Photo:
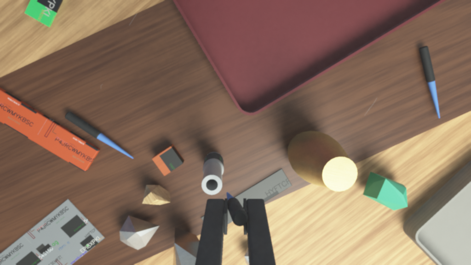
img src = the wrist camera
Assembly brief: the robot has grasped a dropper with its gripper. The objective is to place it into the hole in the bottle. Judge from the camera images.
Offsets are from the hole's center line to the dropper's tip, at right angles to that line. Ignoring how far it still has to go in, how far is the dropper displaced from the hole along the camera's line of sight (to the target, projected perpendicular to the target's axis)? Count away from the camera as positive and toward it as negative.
+3 mm

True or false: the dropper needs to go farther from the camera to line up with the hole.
False

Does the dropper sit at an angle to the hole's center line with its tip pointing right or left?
Left

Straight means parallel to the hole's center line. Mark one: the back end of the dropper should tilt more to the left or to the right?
left

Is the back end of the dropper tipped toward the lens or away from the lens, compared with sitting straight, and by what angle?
Toward the lens, 10°

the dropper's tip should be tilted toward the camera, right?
yes

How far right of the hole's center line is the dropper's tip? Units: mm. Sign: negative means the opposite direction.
12

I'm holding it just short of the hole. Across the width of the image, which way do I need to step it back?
To the left.

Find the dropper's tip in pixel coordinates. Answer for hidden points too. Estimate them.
[227, 192]

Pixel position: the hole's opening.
[211, 184]

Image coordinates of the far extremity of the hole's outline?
[211, 190]

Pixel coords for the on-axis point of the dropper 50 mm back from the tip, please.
[234, 207]

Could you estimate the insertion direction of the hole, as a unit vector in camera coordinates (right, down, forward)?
[-0.05, -0.14, 0.99]

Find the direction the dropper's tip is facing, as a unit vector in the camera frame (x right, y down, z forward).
[-0.11, 0.03, 0.99]

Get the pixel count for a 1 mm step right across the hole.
1.3

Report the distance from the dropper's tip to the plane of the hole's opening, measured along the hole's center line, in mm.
8 mm

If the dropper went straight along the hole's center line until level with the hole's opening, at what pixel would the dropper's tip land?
[227, 189]

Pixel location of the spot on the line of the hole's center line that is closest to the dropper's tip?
[211, 188]
